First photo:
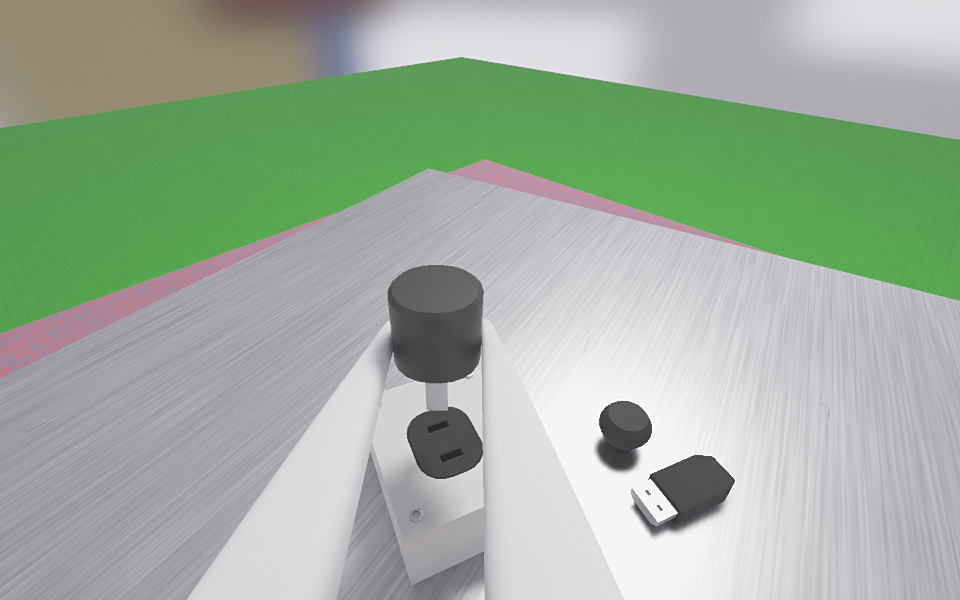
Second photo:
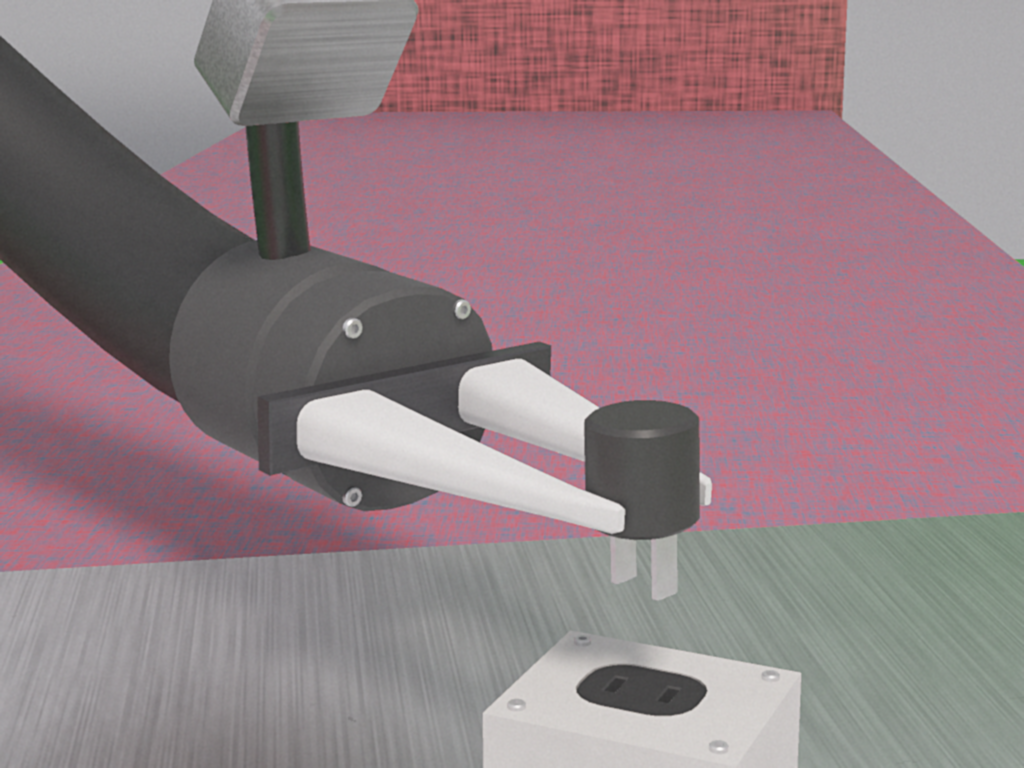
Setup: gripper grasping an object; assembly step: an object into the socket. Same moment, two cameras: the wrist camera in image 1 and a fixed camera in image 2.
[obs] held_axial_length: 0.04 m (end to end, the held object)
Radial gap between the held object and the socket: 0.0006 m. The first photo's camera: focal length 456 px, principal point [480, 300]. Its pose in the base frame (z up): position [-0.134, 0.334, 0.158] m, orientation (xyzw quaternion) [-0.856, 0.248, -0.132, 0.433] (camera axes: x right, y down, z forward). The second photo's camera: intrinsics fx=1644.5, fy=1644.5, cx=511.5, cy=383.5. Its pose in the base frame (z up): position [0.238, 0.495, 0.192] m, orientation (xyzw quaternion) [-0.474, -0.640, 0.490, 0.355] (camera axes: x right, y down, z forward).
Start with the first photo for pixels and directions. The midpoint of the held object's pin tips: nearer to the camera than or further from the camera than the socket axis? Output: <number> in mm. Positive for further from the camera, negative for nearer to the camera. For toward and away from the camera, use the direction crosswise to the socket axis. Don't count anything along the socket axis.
-0.3
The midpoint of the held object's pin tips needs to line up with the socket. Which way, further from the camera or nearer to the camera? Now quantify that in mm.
0.3 mm further
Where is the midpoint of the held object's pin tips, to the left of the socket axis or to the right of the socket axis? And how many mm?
0.9 mm left
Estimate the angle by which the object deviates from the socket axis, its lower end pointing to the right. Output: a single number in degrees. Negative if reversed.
-1
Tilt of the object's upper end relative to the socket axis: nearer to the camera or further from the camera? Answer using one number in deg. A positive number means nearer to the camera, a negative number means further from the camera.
1
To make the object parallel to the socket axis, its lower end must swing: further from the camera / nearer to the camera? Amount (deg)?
1 degree nearer
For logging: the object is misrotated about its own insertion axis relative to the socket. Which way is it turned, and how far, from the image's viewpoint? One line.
clockwise 24 degrees
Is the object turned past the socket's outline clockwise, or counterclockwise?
clockwise
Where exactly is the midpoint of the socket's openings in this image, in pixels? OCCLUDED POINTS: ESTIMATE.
[444, 439]
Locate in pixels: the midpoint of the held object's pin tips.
[438, 392]
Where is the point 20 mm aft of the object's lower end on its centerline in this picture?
[437, 344]
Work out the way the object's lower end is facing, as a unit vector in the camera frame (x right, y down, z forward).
[-0.04, 0.80, 0.60]
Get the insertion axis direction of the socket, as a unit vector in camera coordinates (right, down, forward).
[-0.01, 0.81, 0.59]
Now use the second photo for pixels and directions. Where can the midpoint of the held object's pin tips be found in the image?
[644, 588]
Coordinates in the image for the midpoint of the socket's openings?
[641, 689]
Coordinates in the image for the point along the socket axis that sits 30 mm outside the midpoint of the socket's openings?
[643, 563]
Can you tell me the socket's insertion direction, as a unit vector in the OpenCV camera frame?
[0.01, 0.96, 0.27]
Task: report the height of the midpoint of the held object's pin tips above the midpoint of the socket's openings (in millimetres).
23.7
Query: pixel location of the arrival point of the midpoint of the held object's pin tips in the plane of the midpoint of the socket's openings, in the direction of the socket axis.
[642, 687]
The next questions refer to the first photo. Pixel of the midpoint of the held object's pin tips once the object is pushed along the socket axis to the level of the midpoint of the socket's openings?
[441, 440]
